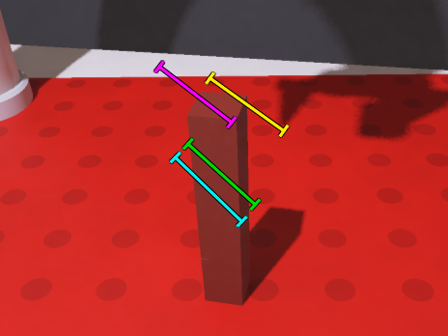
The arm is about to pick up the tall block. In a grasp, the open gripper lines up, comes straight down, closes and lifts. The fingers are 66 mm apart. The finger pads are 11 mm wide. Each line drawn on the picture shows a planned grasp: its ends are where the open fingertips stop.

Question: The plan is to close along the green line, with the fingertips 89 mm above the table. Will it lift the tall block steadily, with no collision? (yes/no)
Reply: yes
